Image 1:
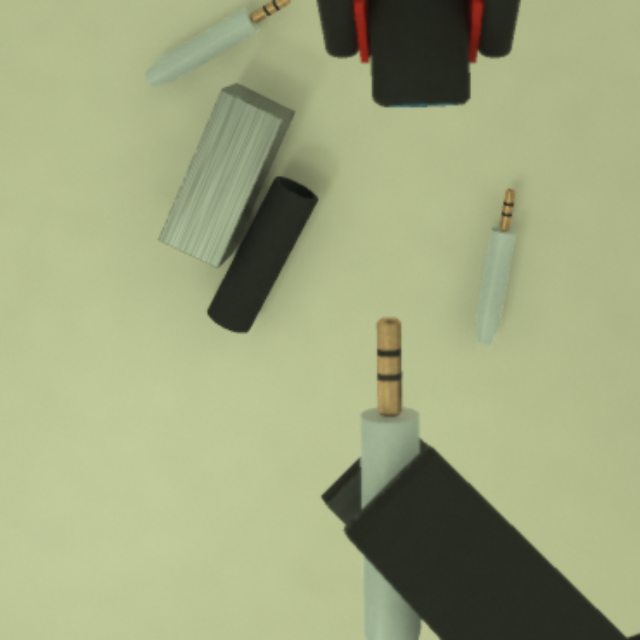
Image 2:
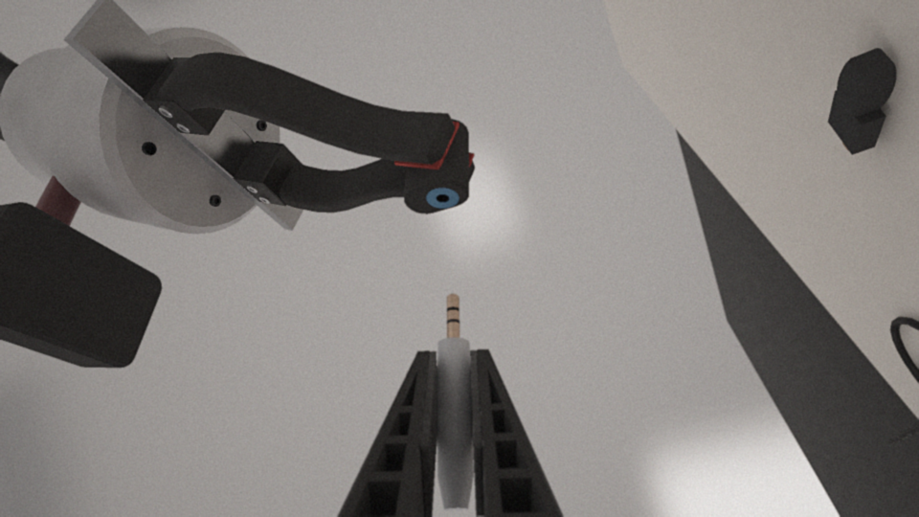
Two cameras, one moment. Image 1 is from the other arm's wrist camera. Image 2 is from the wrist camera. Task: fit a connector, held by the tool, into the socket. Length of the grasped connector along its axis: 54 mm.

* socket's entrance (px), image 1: (423, 105)
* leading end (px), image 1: (388, 318)
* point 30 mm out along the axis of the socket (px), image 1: (431, 321)
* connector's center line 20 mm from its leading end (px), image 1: (390, 454)
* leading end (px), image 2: (452, 295)
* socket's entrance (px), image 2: (442, 198)
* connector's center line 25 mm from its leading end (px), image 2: (454, 384)
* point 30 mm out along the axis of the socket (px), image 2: (440, 287)
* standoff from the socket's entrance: 29.6 mm
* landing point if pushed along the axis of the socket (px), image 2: (453, 209)
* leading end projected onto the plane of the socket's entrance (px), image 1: (380, 107)

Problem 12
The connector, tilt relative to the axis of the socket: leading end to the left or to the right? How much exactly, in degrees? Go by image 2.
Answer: 1° left

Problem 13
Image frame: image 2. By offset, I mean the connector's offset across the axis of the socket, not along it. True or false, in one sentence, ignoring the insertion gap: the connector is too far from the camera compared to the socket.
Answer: True, it is too far from the camera.

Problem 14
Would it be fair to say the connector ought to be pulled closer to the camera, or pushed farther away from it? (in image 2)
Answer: pulled

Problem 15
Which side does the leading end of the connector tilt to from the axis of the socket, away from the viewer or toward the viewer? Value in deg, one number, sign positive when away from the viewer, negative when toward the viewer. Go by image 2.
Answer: -1

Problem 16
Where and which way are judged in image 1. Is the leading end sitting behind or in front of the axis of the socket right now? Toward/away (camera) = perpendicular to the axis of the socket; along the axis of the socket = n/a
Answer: behind

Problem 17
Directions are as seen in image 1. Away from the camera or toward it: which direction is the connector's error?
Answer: Away from the camera.
